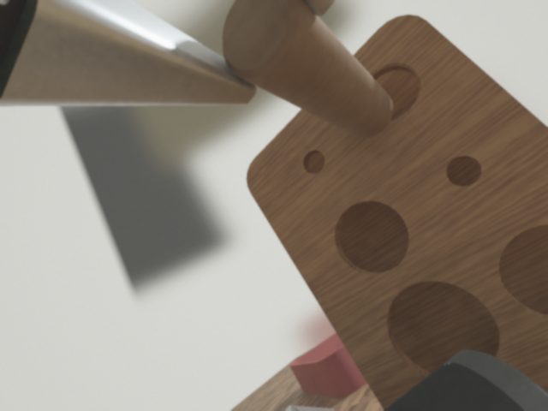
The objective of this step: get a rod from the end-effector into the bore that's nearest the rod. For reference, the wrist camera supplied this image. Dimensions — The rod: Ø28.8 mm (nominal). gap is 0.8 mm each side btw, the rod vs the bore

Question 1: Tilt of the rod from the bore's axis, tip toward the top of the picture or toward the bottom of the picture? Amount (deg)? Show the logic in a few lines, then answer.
Tip at (367, 113)
50 mm back along its center line: (332, 86)
If it were straight, that would be at (335, 83)
The difference has a component of 2.2 px toward the bottom of the picture
At about 2.24 px/mm, that's 2.2 / 2.24 = 1.0 mm
Its back end leans asin(1.0 / 50) = 1° that way, so its tip points toward the top of the picture
Final answer: 1 degree up

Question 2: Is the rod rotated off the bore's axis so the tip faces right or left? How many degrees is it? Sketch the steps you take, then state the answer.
Tip at (367, 113)
50 mm back along its center line: (332, 86)
If it were straight, that would be at (335, 83)
The difference has a component of 2.9 px left
At about 2.19 px/mm, that's 2.9 / 2.19 = 1.3 mm
Its back end leans asin(1.3 / 50) = 1° that way, so its tip points right
Final answer: 1 degree right

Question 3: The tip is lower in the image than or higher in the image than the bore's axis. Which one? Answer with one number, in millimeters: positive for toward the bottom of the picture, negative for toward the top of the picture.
10.5
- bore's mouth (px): (389, 92)
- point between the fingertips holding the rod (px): (277, 45)
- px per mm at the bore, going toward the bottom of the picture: 1.8
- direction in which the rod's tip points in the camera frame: [0.56, 0.00, 0.83]
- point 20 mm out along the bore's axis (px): (380, 79)
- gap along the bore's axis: 1.8 mm
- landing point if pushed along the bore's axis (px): (368, 114)
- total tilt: 2 degrees
